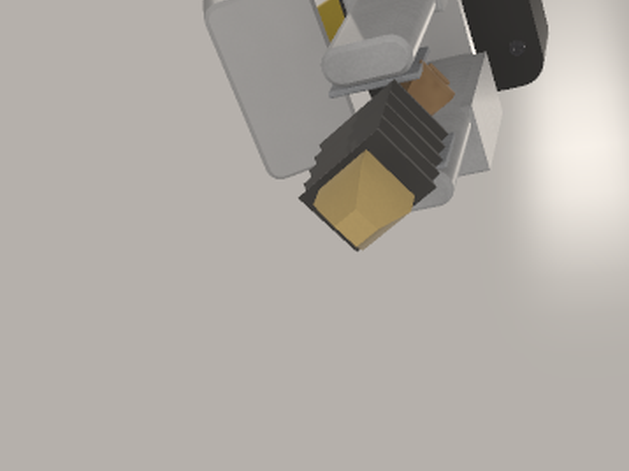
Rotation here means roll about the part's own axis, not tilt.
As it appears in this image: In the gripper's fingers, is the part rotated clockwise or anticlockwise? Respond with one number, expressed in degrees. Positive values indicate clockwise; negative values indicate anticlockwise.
-28
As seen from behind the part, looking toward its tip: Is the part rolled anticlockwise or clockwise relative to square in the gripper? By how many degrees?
Clockwise, 28°
